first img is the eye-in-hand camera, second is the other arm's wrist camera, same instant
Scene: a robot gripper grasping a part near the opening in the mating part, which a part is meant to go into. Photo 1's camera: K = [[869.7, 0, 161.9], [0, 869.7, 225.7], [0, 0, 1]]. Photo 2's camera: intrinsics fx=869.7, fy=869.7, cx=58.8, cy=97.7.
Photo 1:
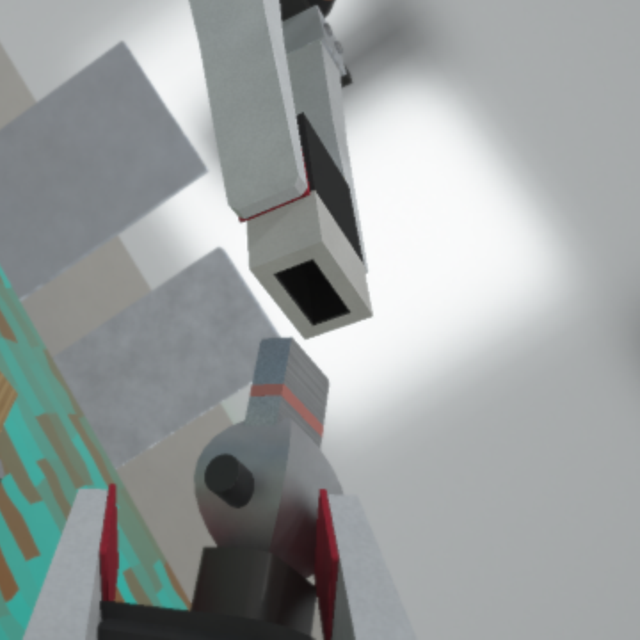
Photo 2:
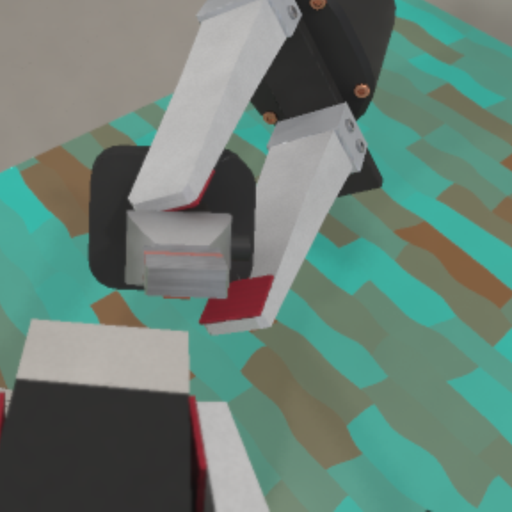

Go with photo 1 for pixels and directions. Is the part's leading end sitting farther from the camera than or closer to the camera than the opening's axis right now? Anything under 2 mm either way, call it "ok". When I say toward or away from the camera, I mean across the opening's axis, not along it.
closer
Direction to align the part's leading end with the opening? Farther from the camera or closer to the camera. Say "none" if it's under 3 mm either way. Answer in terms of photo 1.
farther
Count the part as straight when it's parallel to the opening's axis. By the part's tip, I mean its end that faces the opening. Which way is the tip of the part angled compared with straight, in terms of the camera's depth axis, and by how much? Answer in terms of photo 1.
Toward the camera, 9°
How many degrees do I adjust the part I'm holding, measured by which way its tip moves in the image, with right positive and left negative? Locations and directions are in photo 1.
-14°
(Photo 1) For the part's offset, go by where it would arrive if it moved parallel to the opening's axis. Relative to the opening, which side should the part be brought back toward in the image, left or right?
Right
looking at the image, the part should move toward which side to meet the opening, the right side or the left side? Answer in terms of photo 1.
the right side
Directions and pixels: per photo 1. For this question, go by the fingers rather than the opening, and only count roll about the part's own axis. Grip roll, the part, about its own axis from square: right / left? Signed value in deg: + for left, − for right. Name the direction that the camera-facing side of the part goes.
31
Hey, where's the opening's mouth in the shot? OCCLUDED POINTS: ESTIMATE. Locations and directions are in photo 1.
(312, 293)
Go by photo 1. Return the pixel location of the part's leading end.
(296, 359)
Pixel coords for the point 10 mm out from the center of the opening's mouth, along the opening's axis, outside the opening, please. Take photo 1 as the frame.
(317, 330)
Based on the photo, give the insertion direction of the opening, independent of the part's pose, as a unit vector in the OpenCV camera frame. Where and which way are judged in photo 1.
[0.03, -0.69, 0.72]
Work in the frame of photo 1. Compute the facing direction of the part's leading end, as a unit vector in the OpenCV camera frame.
[0.23, -0.80, 0.55]
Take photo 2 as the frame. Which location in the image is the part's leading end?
(186, 282)
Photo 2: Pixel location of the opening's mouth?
(108, 364)
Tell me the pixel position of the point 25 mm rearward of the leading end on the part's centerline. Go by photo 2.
(178, 249)
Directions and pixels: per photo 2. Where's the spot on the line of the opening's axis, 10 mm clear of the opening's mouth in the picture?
(112, 329)
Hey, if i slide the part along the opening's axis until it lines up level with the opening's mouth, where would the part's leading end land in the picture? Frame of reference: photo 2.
(187, 369)
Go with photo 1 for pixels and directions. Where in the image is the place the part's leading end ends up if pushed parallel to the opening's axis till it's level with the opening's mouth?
(285, 253)
